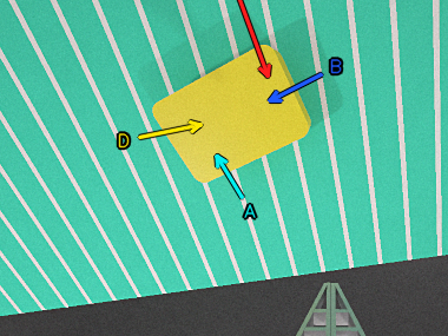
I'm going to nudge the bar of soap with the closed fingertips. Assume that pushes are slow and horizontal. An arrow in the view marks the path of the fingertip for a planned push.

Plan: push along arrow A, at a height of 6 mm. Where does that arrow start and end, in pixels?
From [242, 197] to [216, 156]

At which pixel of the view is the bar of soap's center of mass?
[237, 118]

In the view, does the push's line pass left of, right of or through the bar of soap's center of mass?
Left of it

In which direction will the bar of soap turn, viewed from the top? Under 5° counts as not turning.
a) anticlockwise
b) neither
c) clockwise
c
